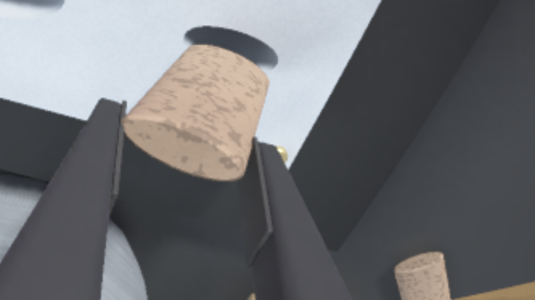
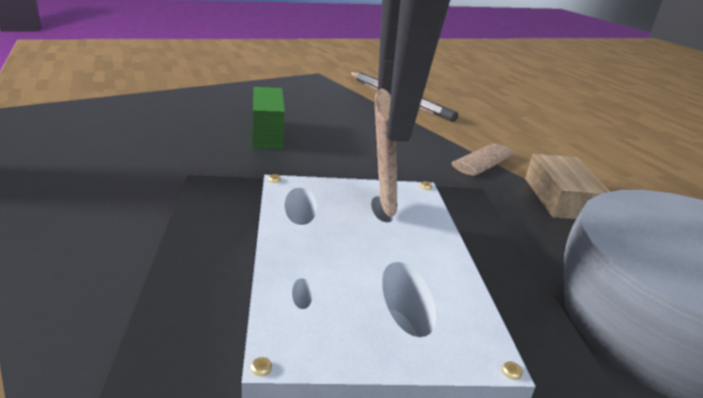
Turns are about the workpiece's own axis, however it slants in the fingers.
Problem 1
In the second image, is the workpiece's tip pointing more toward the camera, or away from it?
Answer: away
